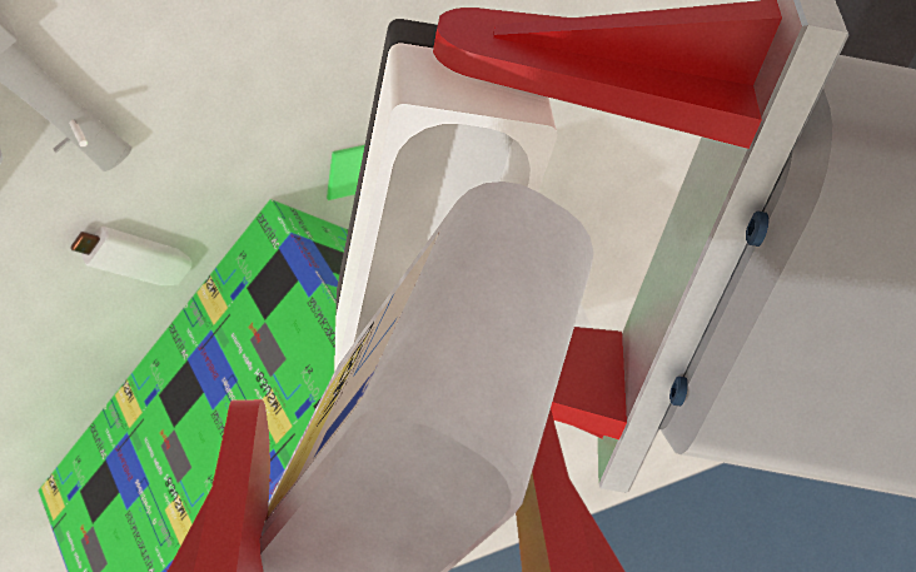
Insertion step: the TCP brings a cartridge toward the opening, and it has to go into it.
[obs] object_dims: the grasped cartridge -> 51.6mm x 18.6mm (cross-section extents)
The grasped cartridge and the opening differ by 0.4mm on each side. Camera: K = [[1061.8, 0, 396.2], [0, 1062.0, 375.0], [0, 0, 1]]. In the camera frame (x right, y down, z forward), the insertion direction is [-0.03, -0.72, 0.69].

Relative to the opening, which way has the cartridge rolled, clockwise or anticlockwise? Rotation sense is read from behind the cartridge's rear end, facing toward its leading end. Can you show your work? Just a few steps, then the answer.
Across its leading end, its midline runs from (400, 289) to (503, 352)
Matched to the opening, that would run from (395, 300) to (509, 341)
So it's rolled about 16° clockwise
=> Clockwise

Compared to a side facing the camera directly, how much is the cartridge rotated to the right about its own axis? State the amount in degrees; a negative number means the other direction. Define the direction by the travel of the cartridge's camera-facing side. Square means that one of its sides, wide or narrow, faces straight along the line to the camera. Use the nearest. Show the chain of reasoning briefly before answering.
Across its leading end, its midline runs from (400, 289) to (503, 352)
Square to the camera, that would run from (396, 298) to (508, 344)
So it's rolled about 12° to the right
=> 12

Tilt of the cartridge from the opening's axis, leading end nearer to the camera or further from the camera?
Further

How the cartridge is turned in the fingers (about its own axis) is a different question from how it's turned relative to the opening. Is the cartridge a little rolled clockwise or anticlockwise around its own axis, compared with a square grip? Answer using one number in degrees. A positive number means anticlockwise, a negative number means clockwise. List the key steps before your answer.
Across its leading end, its midline runs from (400, 289) to (503, 352)
Square in the fingers, that would run from (394, 309) to (511, 333)
So it's rolled about 28° clockwise
=> -28

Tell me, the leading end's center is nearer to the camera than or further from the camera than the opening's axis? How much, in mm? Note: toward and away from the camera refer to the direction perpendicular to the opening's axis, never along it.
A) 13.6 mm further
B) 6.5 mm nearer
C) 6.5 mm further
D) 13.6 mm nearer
B

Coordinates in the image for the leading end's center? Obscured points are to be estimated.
(452, 321)

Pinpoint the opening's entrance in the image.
(434, 272)

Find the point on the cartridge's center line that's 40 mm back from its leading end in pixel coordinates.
(356, 552)

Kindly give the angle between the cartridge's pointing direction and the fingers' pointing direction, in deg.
19°

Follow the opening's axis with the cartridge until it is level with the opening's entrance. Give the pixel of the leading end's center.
(445, 238)

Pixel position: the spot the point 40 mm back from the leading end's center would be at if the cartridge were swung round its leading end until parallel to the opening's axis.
(474, 571)
